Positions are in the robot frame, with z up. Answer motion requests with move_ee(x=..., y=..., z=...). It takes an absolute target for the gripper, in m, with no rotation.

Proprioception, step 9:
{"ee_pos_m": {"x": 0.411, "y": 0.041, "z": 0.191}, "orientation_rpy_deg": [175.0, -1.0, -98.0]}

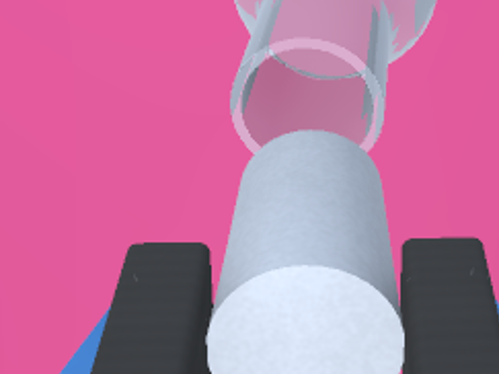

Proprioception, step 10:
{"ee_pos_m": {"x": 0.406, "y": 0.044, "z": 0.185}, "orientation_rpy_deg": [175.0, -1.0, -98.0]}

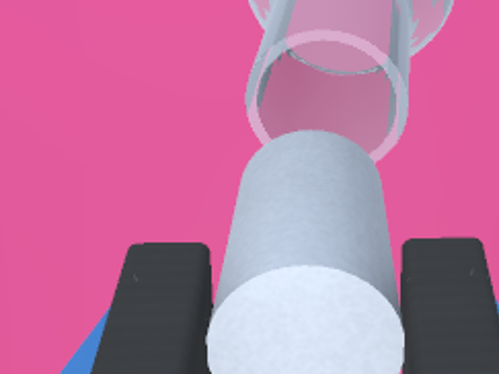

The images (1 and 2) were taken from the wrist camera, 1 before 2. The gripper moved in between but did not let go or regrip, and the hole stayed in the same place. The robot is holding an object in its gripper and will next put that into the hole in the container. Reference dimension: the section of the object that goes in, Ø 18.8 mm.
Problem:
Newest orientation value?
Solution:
[175.0, -1.0, -98.0]

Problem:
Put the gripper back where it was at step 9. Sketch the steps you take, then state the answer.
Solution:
Now at {"x": 0.406, "y": 0.044, "z": 0.185}
Move by {"x": 0.005, "y": -0.003, "z": 0.006}
x: 0.406 + 0.005 = 0.411
y: 0.044 - 0.003 = 0.041
z: 0.185 + 0.006 = 0.191
=> move_ee(x=0.411, y=0.041, z=0.191)

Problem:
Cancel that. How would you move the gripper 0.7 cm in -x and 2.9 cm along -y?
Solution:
move_ee(x=0.399, y=0.015, z=0.185)
